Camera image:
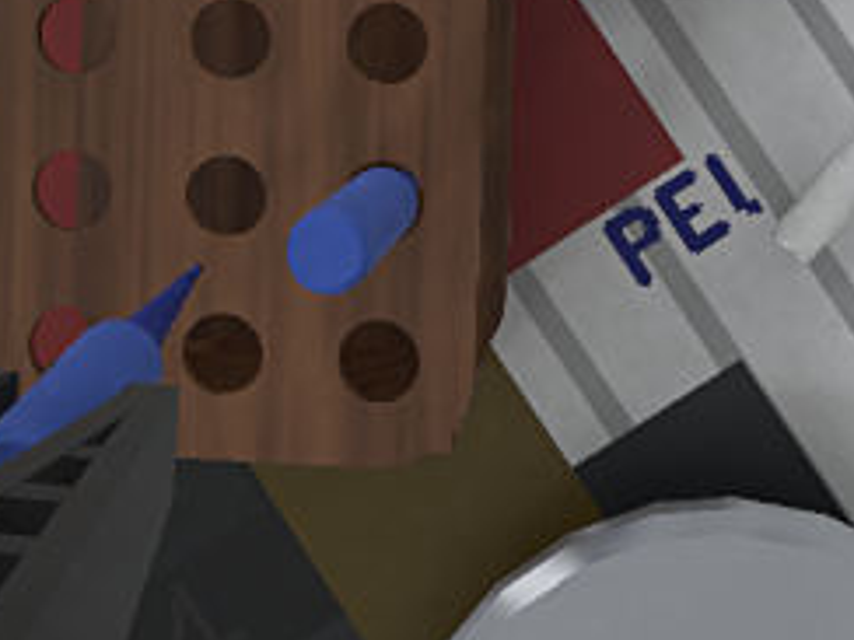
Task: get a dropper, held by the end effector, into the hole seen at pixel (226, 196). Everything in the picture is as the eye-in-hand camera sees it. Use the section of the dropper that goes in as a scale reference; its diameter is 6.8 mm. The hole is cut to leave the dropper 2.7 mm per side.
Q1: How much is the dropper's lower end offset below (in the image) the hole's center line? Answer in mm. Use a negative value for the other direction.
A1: +10.3
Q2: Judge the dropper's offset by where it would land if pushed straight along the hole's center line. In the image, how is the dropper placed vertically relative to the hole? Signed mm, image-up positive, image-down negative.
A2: -10.3 mm
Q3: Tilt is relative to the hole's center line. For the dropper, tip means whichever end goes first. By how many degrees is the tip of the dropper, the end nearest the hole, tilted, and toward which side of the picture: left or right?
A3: 5.7° to the left
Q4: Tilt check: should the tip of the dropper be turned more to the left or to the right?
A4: right
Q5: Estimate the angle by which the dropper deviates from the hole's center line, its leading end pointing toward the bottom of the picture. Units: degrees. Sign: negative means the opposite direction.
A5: -1.2
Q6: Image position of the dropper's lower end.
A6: [198, 267]
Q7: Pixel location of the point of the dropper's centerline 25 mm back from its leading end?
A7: [165, 306]
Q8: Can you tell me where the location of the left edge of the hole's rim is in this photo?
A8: [185, 195]
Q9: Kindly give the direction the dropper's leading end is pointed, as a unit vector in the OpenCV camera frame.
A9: [-0.02, -0.02, 1.00]
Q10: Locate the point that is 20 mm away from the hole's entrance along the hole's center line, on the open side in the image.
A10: [189, 217]
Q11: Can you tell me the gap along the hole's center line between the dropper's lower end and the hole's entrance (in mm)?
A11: 2.4
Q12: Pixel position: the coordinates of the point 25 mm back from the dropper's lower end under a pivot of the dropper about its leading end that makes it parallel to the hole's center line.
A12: [147, 302]
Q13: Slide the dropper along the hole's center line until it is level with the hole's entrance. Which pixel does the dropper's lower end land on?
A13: [202, 264]
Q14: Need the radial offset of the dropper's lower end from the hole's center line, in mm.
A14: 10.9
